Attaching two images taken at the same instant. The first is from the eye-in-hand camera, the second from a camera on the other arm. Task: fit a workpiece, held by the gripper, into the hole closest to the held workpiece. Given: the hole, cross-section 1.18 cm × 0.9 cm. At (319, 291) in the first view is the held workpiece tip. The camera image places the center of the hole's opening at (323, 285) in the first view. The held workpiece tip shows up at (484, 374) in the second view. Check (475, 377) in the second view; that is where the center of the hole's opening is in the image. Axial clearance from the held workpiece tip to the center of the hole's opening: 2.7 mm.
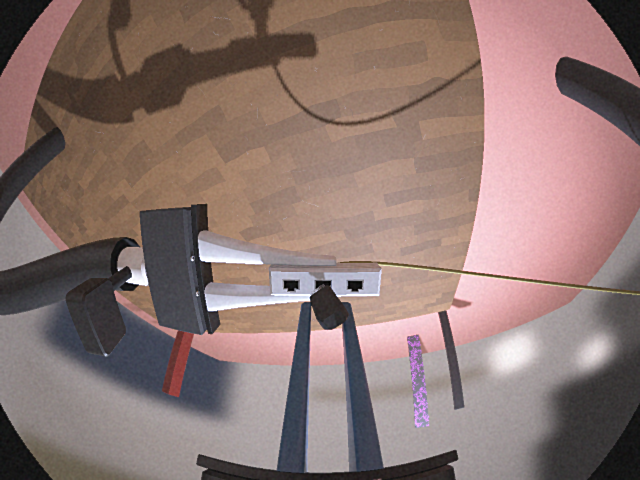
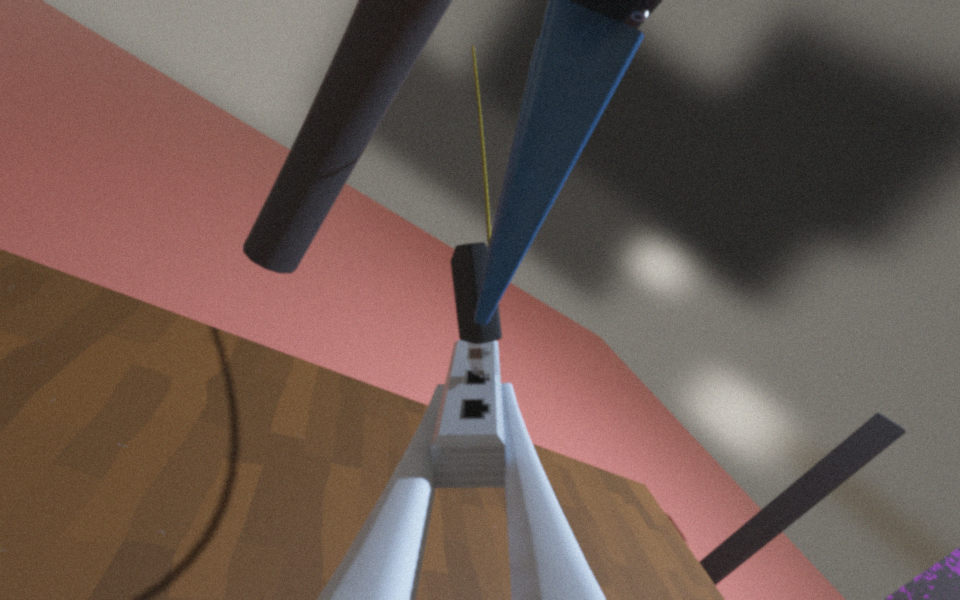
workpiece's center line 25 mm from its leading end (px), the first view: (325, 302)
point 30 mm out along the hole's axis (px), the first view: (323, 301)
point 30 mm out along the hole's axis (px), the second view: (473, 310)
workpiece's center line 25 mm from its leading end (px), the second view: (477, 315)
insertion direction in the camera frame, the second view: [0.03, 0.97, 0.26]
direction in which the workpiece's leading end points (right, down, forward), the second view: [0.11, 0.99, 0.10]
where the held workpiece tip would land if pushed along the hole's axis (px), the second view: (484, 380)
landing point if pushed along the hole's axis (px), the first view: (319, 289)

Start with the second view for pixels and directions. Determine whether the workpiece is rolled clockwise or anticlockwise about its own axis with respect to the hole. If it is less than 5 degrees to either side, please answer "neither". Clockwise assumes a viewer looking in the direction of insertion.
anticlockwise

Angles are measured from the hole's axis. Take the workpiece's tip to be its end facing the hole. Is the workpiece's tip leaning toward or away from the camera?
It's leaning toward the camera.

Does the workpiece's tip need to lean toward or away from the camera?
It needs to lean away from the camera.

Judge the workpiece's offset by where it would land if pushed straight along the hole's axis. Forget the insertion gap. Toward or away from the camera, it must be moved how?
Away from the camera

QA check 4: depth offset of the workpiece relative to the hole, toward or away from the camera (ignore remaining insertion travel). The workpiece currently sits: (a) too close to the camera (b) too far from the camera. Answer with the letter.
a

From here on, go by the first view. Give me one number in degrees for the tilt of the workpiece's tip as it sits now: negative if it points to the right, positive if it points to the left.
+9°
